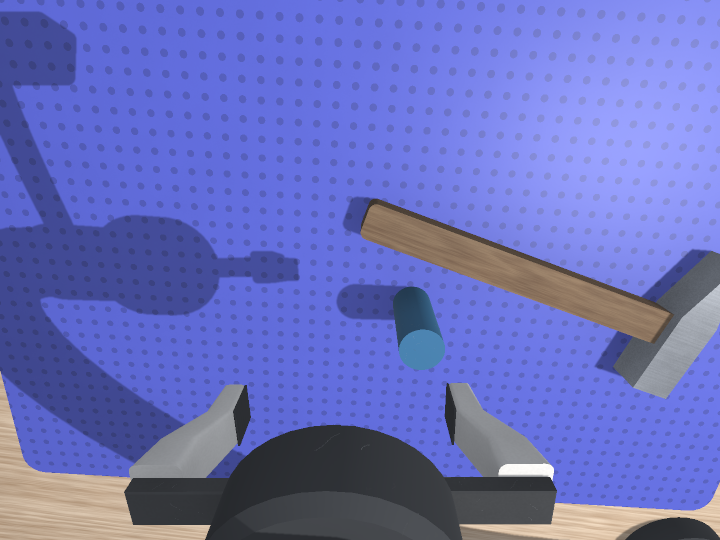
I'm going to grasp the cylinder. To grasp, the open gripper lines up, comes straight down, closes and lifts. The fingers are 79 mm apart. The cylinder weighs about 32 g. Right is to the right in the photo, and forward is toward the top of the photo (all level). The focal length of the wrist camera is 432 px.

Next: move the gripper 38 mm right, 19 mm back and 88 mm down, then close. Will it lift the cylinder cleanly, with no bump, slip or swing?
Yes.
